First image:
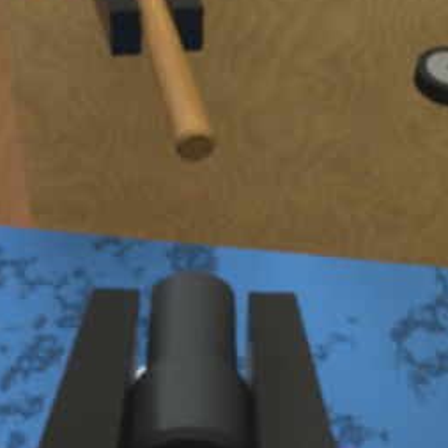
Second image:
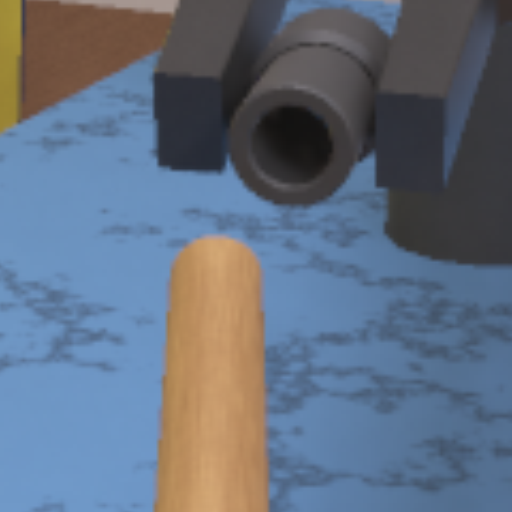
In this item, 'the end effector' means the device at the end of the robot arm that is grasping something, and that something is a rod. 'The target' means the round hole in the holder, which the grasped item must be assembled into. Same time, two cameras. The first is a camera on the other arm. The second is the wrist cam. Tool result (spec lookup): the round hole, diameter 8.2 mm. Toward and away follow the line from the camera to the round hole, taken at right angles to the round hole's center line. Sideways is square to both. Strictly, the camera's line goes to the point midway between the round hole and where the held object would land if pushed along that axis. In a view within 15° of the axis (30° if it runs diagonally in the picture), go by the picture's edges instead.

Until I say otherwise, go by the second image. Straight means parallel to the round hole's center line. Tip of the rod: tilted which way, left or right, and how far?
12° to the left
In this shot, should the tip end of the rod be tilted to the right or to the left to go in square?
It should be tilted to the right.
